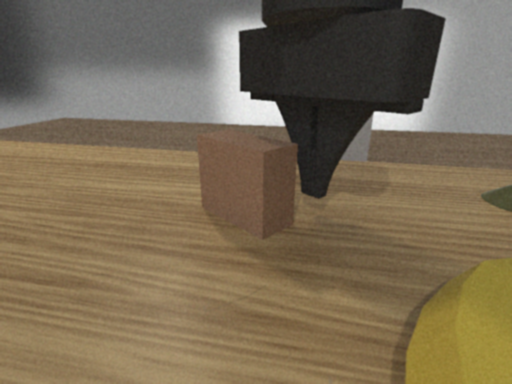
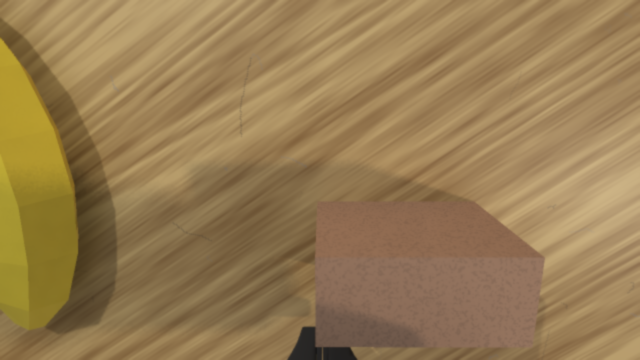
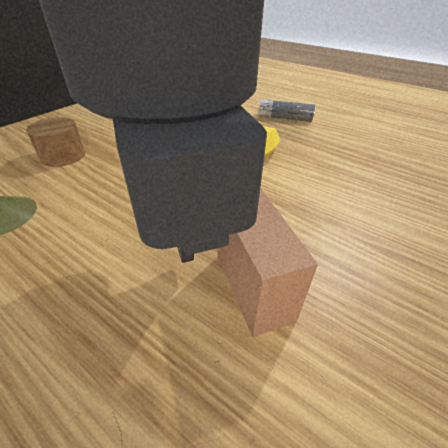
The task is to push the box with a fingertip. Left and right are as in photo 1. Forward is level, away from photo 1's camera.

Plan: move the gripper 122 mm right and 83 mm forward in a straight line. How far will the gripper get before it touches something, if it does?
All the way
